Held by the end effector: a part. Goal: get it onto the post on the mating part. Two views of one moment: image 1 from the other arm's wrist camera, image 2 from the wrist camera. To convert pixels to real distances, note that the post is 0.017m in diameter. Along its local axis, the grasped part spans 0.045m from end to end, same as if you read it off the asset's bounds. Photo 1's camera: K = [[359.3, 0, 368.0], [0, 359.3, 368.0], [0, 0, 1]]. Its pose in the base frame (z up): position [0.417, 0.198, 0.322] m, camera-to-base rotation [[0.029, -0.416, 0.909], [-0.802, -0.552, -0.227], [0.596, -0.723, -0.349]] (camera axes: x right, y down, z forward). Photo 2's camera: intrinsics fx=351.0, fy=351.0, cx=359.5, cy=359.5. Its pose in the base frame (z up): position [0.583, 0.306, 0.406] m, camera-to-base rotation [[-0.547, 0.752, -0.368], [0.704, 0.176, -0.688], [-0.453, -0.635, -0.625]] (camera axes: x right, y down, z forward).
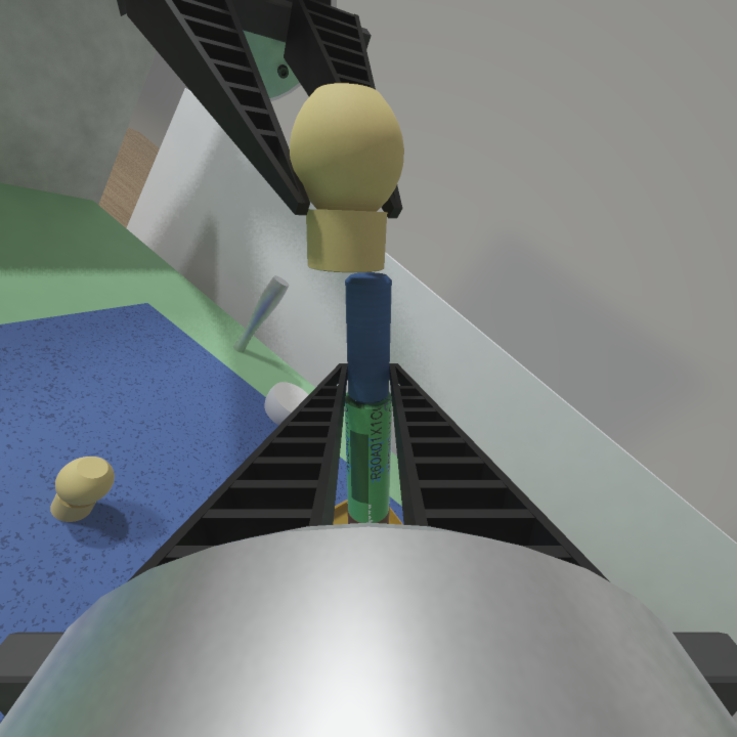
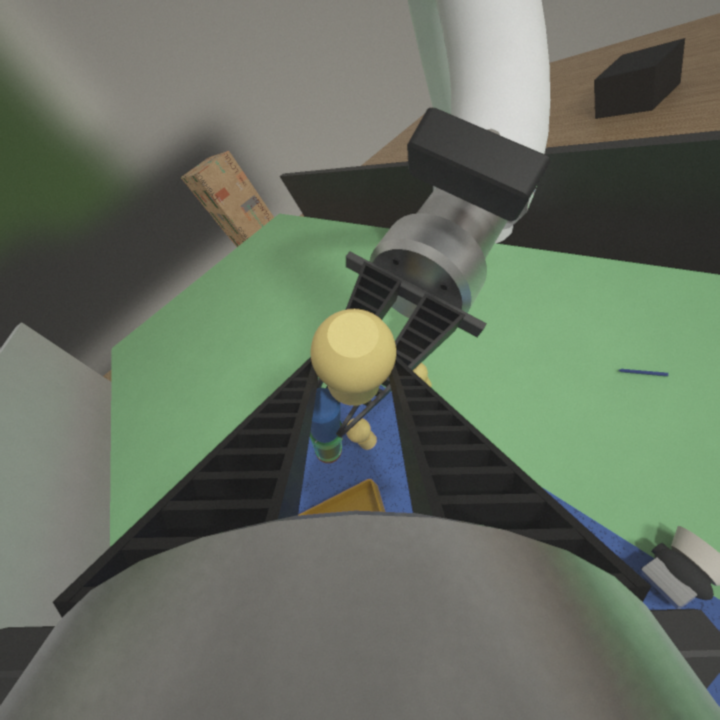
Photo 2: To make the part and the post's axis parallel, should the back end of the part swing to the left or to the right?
right
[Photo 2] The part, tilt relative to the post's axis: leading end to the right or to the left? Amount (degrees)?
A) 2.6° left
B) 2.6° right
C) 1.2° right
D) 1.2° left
B
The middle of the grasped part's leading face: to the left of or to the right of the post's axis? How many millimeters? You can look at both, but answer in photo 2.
right, 14.6 mm
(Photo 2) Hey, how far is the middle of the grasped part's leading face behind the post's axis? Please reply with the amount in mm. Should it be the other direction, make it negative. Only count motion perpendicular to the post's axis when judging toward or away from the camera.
9.4
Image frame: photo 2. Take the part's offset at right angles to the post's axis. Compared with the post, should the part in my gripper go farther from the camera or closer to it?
It should go closer to the camera.
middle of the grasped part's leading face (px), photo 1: (346, 267)
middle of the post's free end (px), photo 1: (368, 275)
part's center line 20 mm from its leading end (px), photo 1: (347, 196)
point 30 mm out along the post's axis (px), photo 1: (368, 182)
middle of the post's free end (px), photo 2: (321, 404)
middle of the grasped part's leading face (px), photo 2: (353, 380)
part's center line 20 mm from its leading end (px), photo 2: (353, 363)
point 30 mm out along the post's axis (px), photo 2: (318, 381)
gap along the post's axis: 5.4 mm
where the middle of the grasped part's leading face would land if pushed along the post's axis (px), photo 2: (353, 384)
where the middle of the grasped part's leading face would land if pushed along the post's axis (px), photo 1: (346, 284)
